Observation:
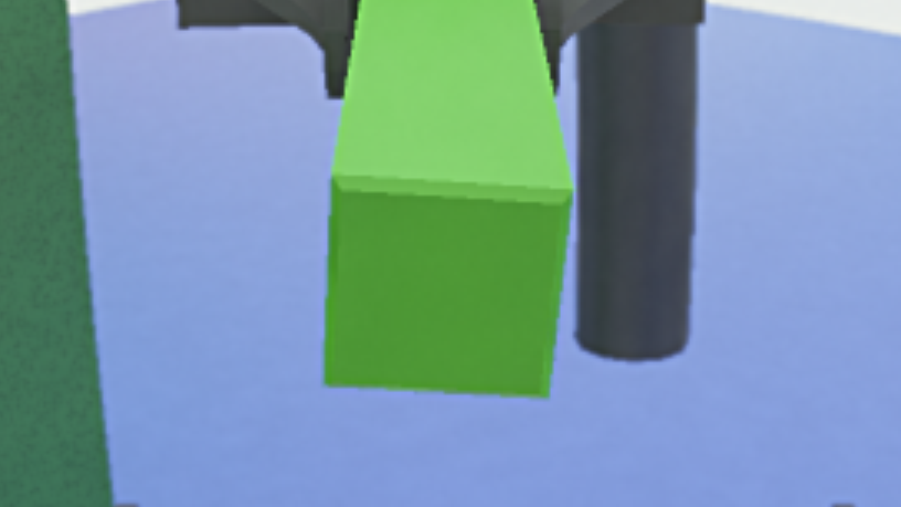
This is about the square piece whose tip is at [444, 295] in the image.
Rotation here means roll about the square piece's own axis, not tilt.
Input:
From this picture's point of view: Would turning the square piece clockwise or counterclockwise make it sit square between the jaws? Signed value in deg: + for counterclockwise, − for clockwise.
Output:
4
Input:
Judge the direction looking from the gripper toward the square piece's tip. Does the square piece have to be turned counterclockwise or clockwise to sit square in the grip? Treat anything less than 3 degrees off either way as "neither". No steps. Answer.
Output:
clockwise
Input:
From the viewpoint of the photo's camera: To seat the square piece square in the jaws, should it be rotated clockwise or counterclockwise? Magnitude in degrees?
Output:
counterclockwise, 4 degrees
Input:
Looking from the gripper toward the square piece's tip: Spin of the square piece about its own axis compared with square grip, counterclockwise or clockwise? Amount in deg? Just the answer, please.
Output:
counterclockwise, 4 degrees
